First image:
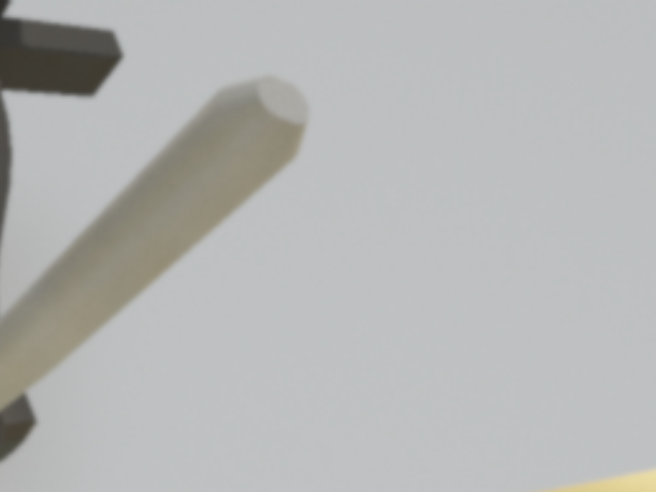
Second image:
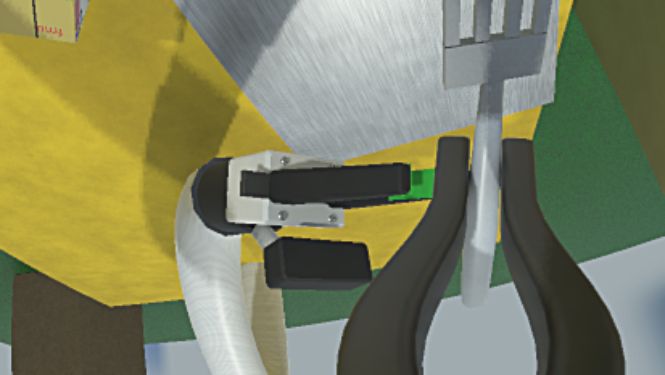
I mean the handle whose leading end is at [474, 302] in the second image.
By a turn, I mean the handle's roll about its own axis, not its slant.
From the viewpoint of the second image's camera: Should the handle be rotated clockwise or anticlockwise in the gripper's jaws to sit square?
Clockwise

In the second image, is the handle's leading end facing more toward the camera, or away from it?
Away

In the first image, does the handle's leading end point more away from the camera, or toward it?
Toward

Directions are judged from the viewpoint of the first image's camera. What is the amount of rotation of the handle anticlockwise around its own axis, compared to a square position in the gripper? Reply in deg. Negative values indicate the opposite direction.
-17
